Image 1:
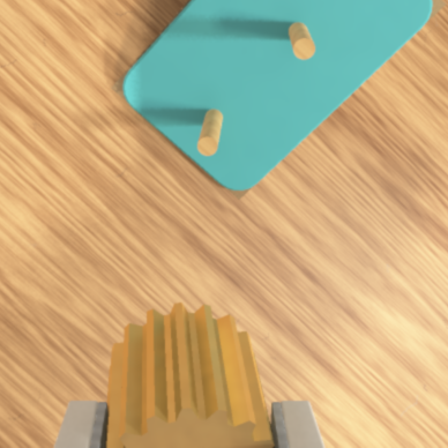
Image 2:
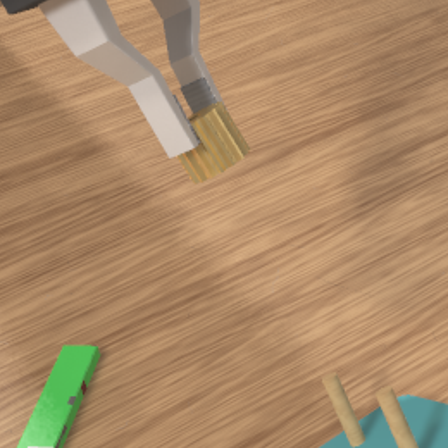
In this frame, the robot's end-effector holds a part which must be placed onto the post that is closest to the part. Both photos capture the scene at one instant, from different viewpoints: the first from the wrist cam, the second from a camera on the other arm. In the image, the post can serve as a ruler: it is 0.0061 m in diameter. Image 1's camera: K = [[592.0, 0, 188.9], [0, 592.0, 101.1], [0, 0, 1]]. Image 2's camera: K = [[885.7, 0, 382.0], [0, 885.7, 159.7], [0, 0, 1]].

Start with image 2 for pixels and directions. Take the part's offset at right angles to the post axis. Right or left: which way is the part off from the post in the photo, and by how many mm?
Left, 4.5 mm
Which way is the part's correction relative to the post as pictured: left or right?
Right
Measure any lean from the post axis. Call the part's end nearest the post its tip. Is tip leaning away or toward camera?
away
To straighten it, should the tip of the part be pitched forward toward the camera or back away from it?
The tip should be pitched forward toward the camera.
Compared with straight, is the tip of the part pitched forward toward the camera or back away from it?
The tip is pitched back away from the camera.
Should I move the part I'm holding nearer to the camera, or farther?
I should move it farther.
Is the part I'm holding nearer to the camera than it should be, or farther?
It's nearer than it should be.
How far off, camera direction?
1.2 mm too close to the camera.
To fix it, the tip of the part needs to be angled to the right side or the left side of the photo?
It needs to be angled to the left side.
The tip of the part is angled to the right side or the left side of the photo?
It is angled to the right side.
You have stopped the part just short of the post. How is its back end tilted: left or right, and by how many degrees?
Left, 8°
